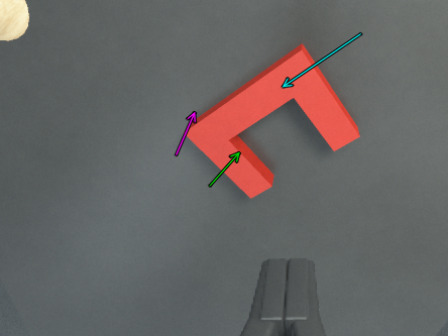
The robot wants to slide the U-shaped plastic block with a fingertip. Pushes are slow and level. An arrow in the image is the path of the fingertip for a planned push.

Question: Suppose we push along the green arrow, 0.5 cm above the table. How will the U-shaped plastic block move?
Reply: It slides along with almost no turn.
